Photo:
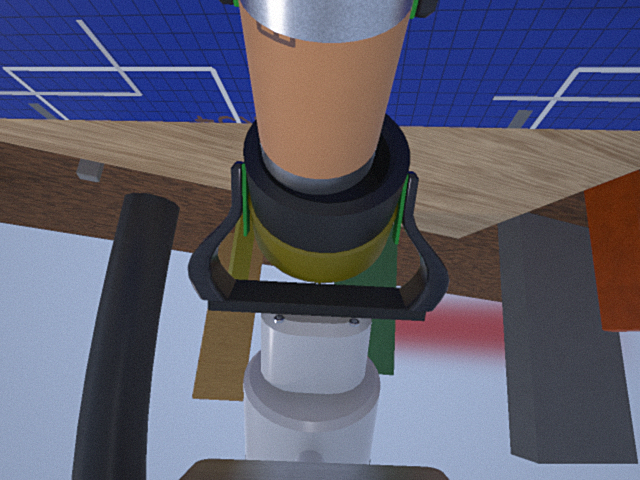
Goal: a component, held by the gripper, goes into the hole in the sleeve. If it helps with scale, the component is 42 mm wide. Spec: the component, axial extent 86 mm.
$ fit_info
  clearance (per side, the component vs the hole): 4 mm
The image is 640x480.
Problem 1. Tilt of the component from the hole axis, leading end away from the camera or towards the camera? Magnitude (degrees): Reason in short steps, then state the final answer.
If it were straight, the component would be seen about 45° from end-on
It's seen about 40° from end-on
Its rear end leans 45 - 40 = 5° towards the camera, so its leading end points away from the camera
So: away, 5°
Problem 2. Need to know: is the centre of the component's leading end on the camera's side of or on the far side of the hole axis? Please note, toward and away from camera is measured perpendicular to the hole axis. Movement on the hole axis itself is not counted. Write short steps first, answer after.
Leading end at (318, 151), hole at (327, 147)
Gap along the axis ≈ 1.5 mm
Pushed straight in, it lands at (317, 154)
Its miss has a component of 7.6 px towards the camera
Scale that way ≈ 1.89 px/mm
Offset = 7.6 / 1.89 = 4.0 mm
So: camera's side
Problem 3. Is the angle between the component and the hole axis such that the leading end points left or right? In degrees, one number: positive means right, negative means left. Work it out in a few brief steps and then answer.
Leading end at (318, 151)
50 mm back along its center line: (324, 23)
If it were straight, that would be at (325, 15)
The difference has a component of 0.7 px left
At about 3.81 px/mm, that's 0.7 / 3.81 = 0.2 mm
Its rear end leans asin(0.2 / 50) = 0° that way
So: 0
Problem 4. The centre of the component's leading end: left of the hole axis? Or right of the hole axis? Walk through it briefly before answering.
Leading end at (318, 151), hole at (327, 147)
Gap along the axis ≈ 1.5 mm
Pushed straight in, it lands at (317, 154)
Its miss has a component of 9.0 px left
Scale that way ≈ 2.59 px/mm
Offset = 9.0 / 2.59 = 3.5 mm
So: left
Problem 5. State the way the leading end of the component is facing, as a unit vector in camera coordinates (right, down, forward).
[-0.04, 0.45, 0.89]
